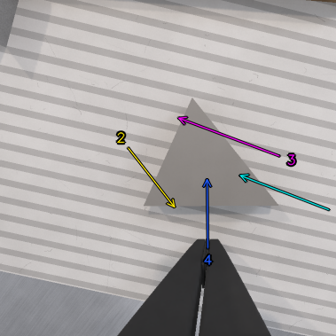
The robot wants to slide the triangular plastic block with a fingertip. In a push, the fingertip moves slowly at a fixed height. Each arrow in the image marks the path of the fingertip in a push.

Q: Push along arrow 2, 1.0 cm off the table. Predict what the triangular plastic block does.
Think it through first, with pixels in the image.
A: The push goes from (128, 148) to (174, 206).
In the image, it goes mostly down.
The center of mass is at (206, 168).
The push's line passes left of the center of mass.
Pushing down, left of the center of mass, turns it counterclockwise.
Answer: It slides, and turns counterclockwise by about 40° (seen from above).
